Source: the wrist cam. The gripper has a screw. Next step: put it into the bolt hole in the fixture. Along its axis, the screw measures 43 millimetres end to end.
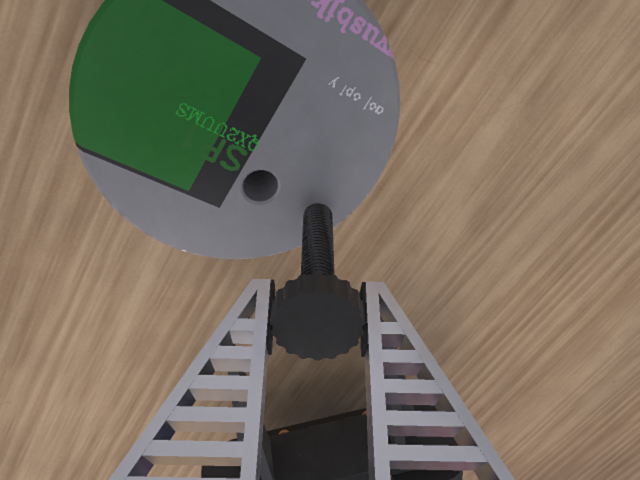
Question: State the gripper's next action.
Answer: Tilt the screw's rear end 12 degrees to the right and 3 degrees away from the viewer, pivoting on its tip. Move the screw 12.0 mm to the left and 13.0 mm toward the viewer. Then guide it straight in.

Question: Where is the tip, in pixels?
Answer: (317, 214)

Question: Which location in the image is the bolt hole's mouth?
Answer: (260, 187)

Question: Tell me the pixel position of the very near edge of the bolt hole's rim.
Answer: (255, 172)

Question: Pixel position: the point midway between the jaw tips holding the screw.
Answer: (317, 287)

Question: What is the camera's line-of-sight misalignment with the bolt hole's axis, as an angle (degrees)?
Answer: 29

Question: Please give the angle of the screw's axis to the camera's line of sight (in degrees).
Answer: 32

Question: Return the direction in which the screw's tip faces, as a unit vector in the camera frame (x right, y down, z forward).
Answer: [0.00, -0.56, 0.83]

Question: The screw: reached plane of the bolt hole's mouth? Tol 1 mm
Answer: yes

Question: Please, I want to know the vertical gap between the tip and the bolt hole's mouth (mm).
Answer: 0.9

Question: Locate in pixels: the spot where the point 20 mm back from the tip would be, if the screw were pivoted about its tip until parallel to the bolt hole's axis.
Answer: (335, 258)

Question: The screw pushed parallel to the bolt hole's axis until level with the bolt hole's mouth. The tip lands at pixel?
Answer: (317, 213)
